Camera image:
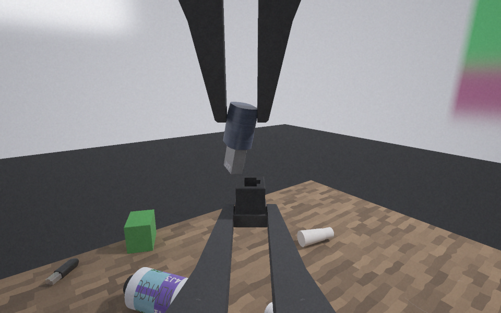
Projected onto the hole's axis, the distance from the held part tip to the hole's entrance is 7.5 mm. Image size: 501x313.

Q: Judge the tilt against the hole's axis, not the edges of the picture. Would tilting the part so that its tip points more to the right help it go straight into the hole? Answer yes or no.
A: yes
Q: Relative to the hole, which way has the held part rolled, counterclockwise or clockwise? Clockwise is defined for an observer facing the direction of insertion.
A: Counterclockwise
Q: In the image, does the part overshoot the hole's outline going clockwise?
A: No.
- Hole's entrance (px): (250, 181)
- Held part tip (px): (232, 169)
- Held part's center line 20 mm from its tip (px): (238, 136)
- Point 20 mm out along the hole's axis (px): (250, 148)
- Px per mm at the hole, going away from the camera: 0.7
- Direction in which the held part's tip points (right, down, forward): [-0.18, 0.92, 0.36]
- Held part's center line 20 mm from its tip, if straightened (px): (231, 135)
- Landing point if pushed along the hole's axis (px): (232, 181)
